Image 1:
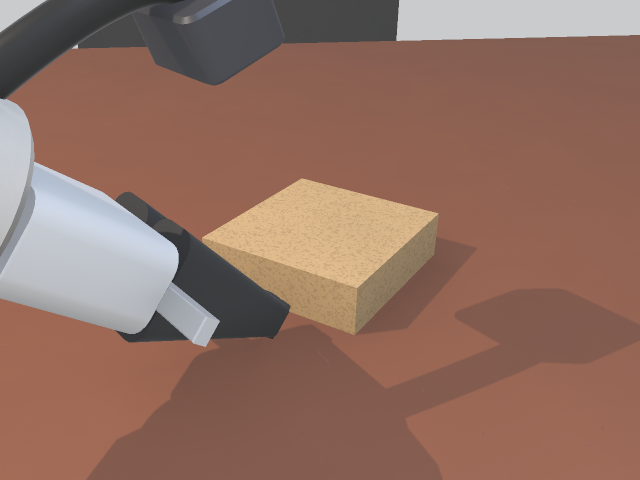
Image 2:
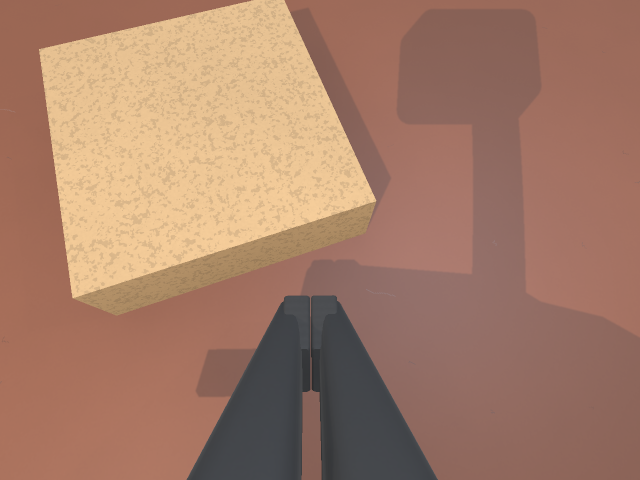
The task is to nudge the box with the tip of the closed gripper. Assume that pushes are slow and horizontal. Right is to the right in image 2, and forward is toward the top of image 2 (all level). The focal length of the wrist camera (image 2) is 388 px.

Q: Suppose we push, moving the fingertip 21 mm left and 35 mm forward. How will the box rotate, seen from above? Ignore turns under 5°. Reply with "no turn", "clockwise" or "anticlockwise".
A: no turn

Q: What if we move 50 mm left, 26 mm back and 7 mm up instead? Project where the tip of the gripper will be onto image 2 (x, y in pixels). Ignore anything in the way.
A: [100, 418]

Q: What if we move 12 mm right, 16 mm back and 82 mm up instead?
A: [475, 327]

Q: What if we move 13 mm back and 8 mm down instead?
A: [310, 364]

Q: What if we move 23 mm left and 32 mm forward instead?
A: [238, 214]
